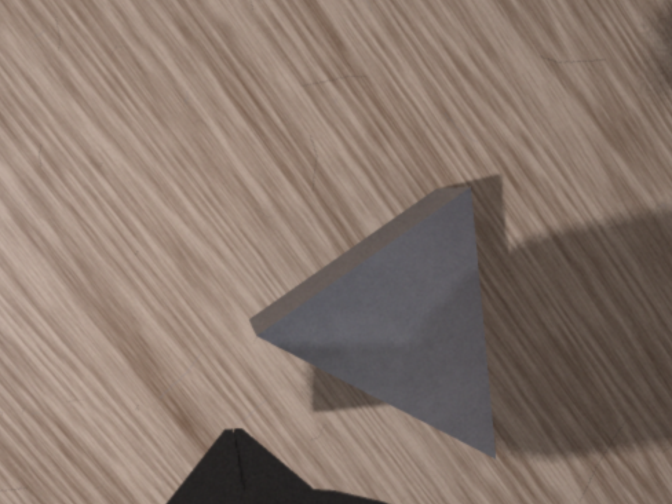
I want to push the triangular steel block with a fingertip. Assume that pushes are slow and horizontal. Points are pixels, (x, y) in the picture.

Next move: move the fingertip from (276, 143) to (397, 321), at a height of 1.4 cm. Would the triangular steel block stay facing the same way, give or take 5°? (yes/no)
yes

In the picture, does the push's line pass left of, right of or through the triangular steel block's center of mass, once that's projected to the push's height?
Through it

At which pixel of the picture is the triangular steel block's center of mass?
(394, 321)

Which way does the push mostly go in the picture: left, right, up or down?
down
